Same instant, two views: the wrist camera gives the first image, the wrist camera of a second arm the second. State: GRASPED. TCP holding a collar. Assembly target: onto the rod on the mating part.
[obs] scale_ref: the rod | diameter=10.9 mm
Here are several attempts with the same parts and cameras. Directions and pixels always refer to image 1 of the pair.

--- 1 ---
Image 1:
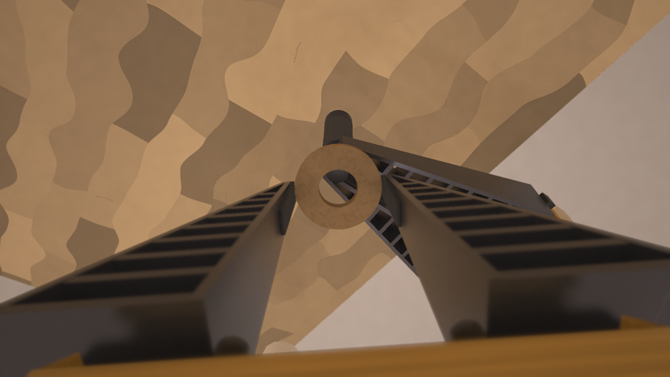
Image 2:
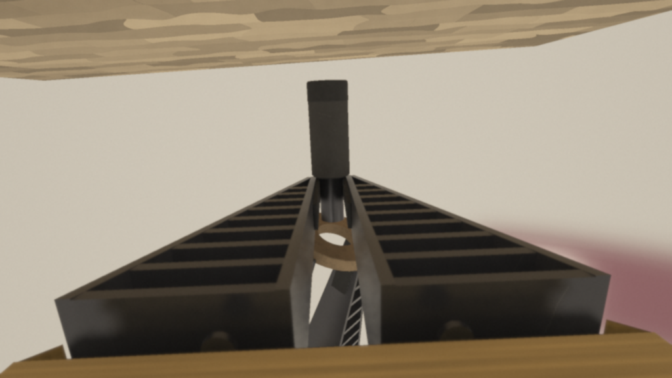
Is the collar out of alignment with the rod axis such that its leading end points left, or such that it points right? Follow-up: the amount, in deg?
1° left
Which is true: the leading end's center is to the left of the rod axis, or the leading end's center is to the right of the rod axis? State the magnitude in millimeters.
0 mm
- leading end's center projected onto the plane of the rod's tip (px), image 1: (338,177)

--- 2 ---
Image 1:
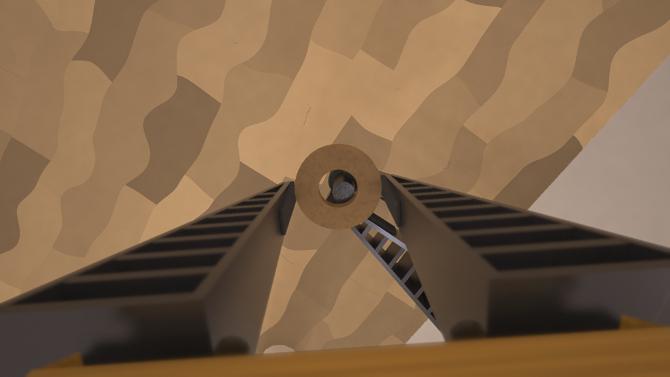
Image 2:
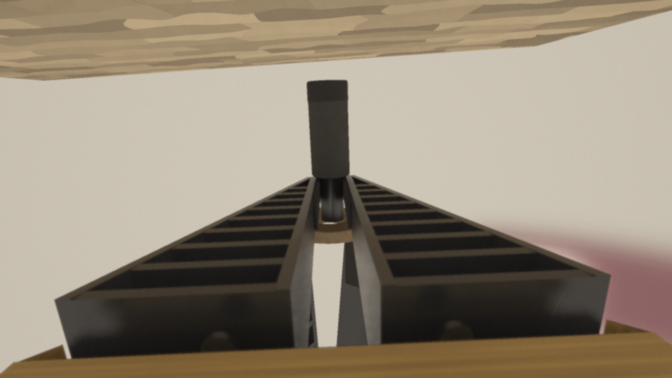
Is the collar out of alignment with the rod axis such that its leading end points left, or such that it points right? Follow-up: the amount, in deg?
3° left
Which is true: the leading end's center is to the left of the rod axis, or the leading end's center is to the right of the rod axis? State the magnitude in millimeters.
3 mm left
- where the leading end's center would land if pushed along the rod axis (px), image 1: (338,185)

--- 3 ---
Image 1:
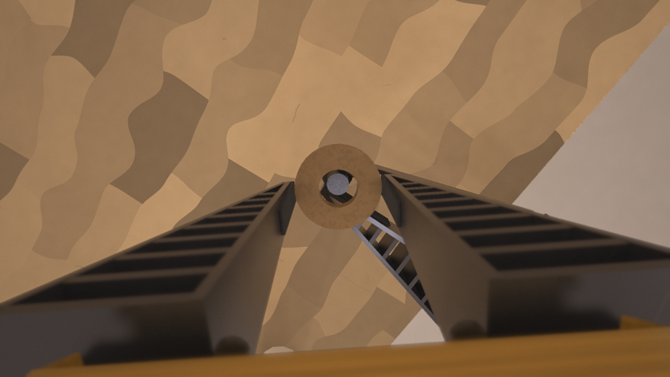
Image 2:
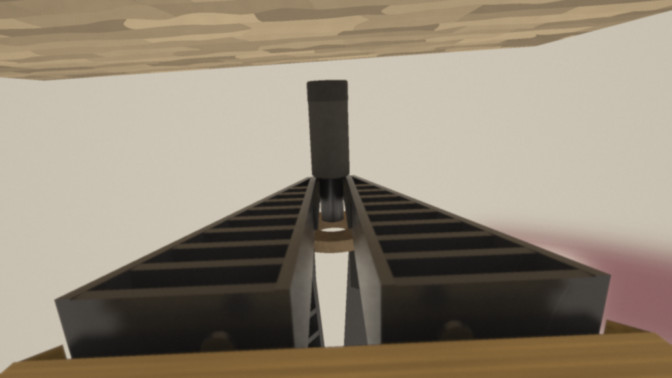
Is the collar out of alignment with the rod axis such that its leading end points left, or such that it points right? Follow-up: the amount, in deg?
0°
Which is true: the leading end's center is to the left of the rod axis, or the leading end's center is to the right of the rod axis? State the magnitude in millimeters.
0 mm
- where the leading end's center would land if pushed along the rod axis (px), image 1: (337,184)

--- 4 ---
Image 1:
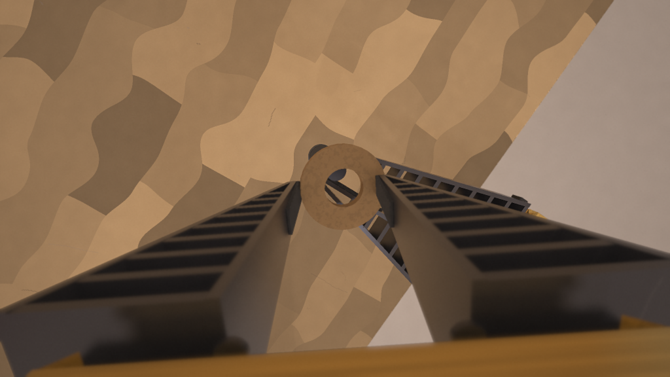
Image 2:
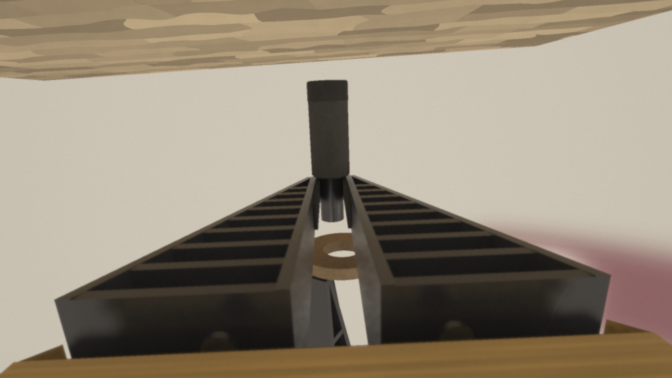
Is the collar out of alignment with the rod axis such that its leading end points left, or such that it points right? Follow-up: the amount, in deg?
0°
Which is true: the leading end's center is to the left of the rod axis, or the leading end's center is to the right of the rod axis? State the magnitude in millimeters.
0 mm
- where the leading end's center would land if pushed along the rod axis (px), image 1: (336,180)

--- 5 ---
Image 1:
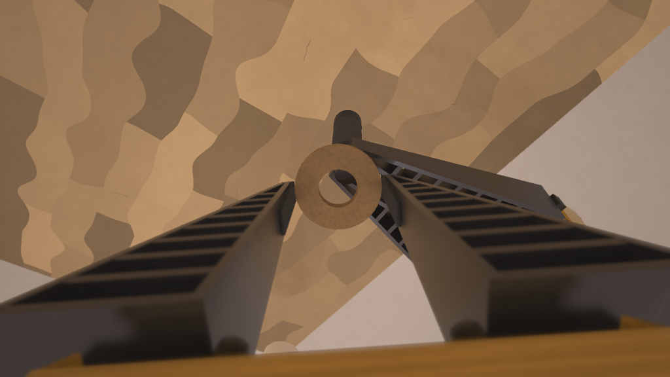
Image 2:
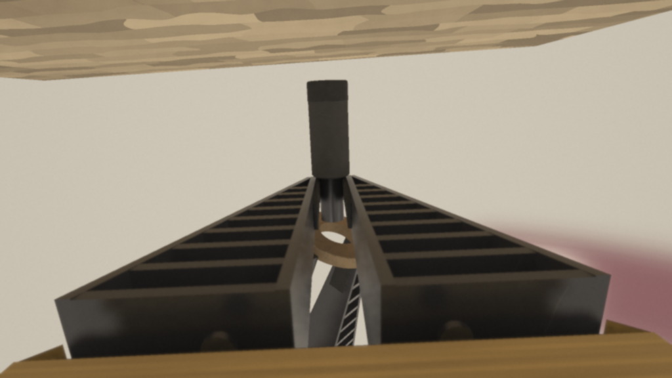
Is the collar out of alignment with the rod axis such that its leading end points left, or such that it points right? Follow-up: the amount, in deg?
2° left
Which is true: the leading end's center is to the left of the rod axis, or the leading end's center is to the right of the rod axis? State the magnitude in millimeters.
4 mm left
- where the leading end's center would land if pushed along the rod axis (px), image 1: (338,176)

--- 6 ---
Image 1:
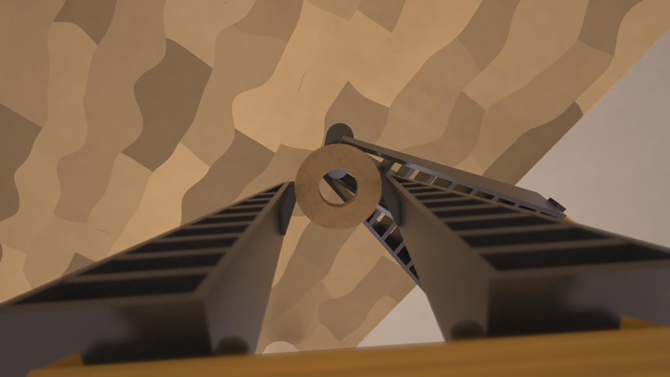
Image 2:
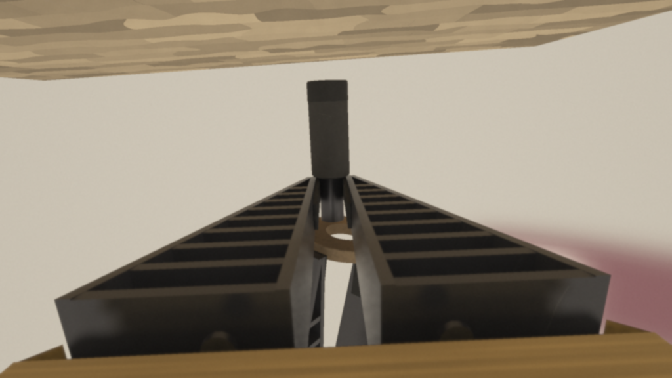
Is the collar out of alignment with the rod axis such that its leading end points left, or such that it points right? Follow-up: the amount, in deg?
2° left
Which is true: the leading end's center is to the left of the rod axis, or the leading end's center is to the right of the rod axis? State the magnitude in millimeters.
1 mm right
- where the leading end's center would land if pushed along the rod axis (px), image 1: (338,182)
